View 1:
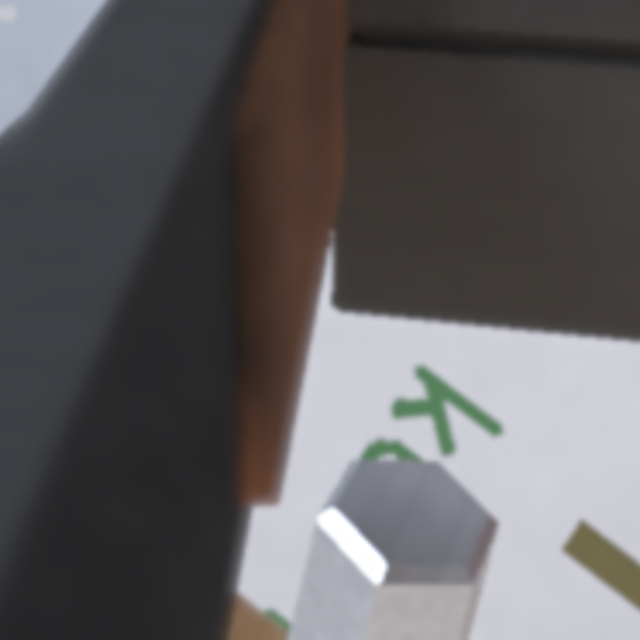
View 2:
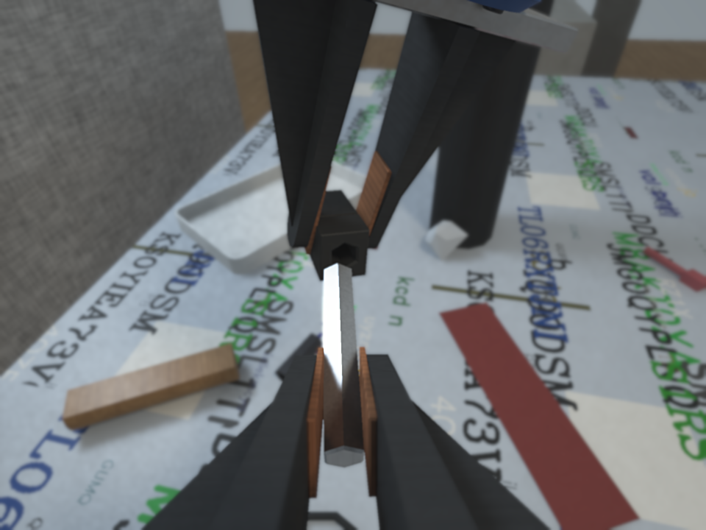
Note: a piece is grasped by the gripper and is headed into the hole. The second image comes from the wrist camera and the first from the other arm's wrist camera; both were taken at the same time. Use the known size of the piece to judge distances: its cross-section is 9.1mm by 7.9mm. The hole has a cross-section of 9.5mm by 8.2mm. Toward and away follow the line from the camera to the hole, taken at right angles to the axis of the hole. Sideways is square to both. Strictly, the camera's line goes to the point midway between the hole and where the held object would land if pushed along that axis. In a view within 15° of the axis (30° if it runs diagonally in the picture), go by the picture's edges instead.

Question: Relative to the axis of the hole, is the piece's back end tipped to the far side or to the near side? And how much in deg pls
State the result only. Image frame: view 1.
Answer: 10 degrees to the far side
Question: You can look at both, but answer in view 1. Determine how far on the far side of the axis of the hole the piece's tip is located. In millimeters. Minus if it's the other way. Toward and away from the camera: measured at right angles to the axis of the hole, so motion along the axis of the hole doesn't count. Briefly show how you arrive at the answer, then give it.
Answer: View 1: leading end at (412, 510), hole at (539, 254)
View 2: leading end at (338, 273), hole at (344, 256)
Let g be the gap along the axis, d the offset away from view 1's camera, and s the offset to the right in view 1
s ≈ -5.8 mm
In view 1 it looks 11.3 mm out along the axis: 0.93 g - 0.37 d - 0.01 s = 11.3
In view 2 it looks 3.5 mm out along the axis: 0.59 g + 0.65 d + 0.48 s = 3.5
Solving: g = 11.7 mm, d = -1.0 mm
So: -1.0
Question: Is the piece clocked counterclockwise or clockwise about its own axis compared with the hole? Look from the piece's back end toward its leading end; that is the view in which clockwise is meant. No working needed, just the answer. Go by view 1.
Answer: Counterclockwise
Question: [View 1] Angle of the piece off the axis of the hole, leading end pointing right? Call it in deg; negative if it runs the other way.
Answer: +12
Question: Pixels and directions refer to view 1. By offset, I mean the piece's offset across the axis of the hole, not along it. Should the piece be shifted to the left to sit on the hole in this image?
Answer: No
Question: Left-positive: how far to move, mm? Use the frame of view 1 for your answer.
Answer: -5.8 mm
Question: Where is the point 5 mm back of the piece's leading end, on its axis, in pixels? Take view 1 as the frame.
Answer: (388, 602)
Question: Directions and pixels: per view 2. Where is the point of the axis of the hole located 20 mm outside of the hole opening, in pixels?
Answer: (364, 293)
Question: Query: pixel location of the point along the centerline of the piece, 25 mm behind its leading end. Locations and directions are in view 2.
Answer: (340, 341)
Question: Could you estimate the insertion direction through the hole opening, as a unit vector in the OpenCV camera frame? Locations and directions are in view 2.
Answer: [-0.29, -0.53, 0.79]
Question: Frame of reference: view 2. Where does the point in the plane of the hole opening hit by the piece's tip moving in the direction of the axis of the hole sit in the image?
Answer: (328, 253)
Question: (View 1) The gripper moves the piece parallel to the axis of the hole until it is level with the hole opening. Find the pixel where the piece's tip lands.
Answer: (419, 260)
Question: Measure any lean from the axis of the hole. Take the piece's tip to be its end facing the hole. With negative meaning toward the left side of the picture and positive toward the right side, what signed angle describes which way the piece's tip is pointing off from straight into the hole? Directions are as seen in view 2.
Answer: +16°
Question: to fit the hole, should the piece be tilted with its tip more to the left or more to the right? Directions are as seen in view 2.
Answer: left
